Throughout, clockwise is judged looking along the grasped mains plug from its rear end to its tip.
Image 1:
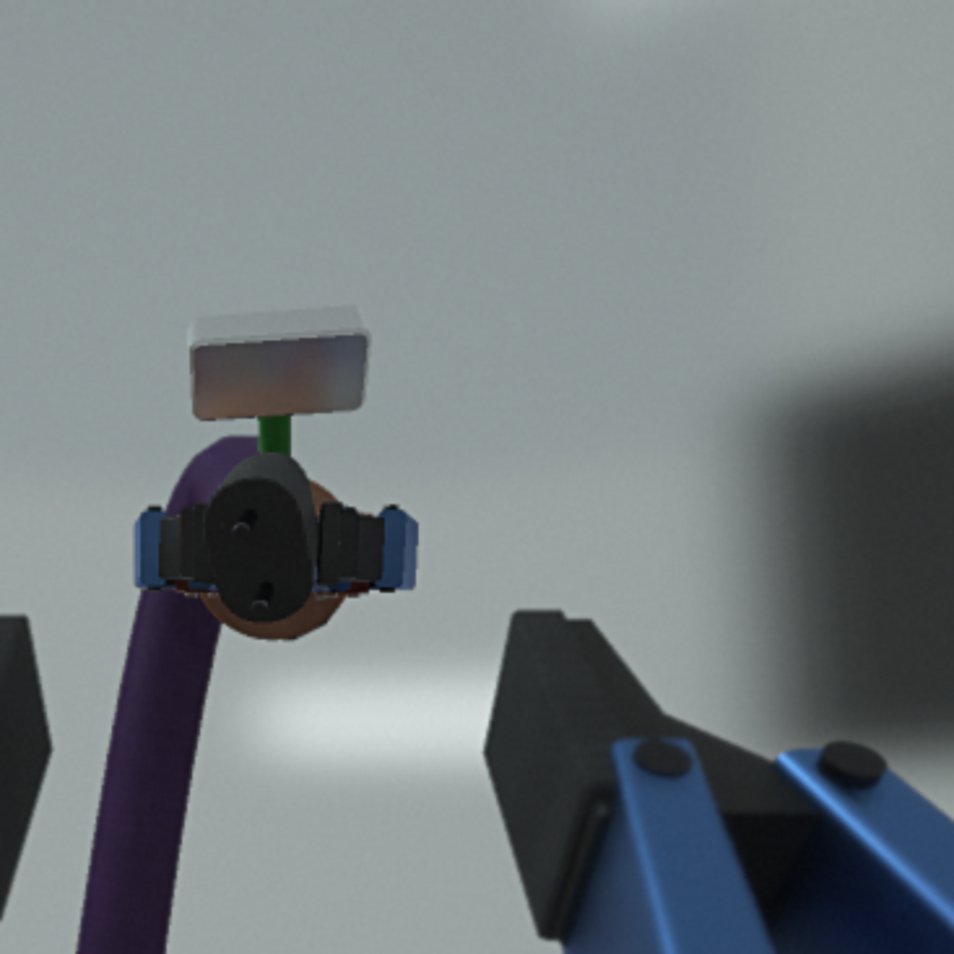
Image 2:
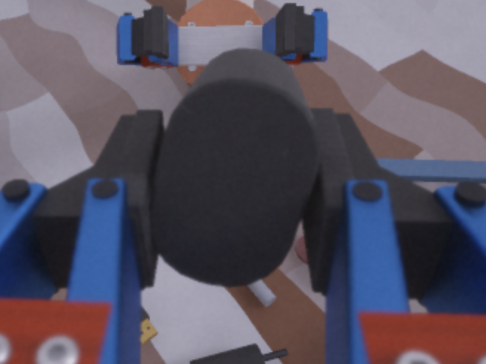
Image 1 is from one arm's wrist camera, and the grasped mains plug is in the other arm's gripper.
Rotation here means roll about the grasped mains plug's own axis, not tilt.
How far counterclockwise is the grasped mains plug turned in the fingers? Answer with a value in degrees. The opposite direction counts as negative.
-13.9
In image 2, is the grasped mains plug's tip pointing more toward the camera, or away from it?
Away
